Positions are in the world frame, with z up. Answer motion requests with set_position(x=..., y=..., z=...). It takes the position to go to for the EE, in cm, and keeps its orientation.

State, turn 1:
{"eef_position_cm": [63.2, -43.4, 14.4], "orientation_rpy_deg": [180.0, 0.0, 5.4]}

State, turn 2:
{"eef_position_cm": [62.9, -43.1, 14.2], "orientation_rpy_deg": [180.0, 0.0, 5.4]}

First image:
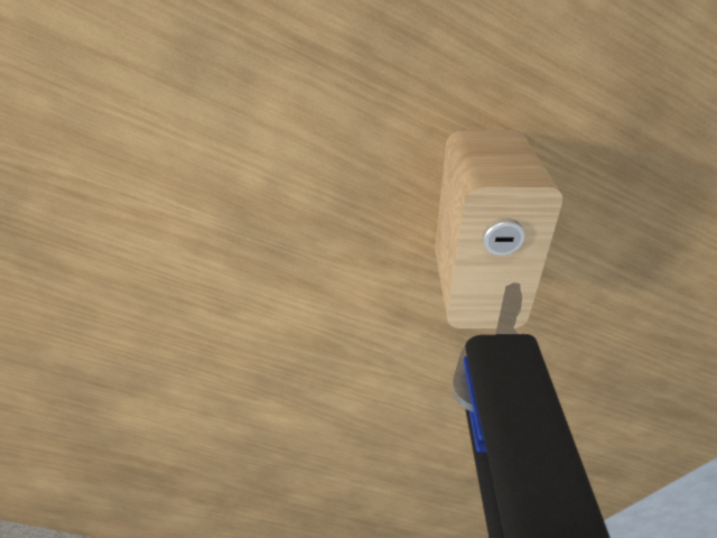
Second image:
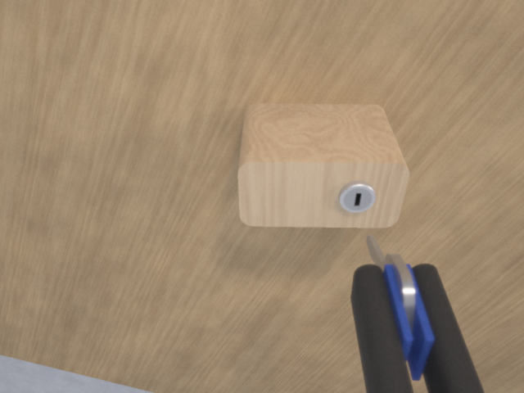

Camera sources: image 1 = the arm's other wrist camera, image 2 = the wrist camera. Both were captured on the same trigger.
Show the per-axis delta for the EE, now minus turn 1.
[-0.3, 0.3, -0.2]
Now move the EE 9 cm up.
set_position(x=62.9, y=-43.1, z=23.2)
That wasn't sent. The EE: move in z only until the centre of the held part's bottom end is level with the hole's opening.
set_position(x=62.9, y=-43.1, z=11.2)
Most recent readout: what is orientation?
[180.0, 0.0, 5.4]
